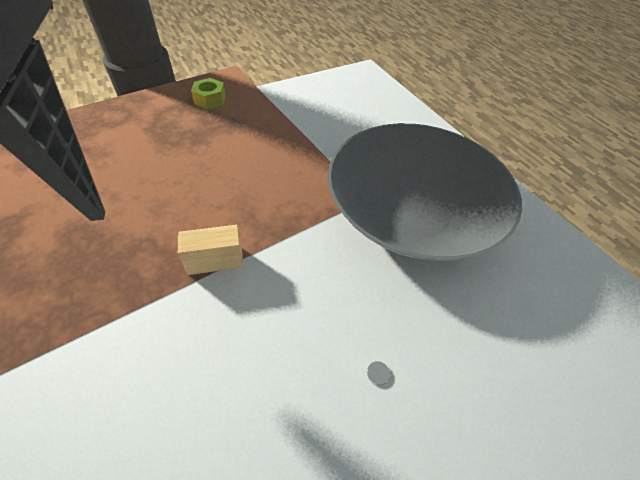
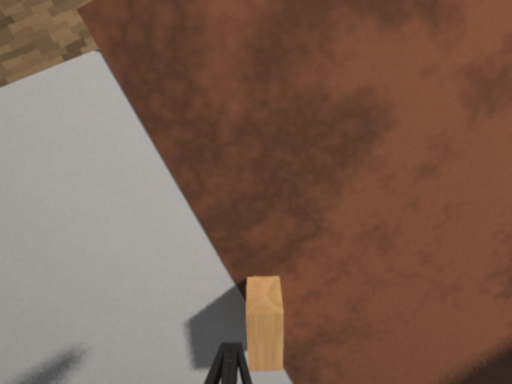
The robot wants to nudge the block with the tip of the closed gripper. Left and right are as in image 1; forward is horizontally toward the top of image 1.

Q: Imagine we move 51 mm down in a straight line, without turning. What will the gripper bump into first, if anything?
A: Nothing
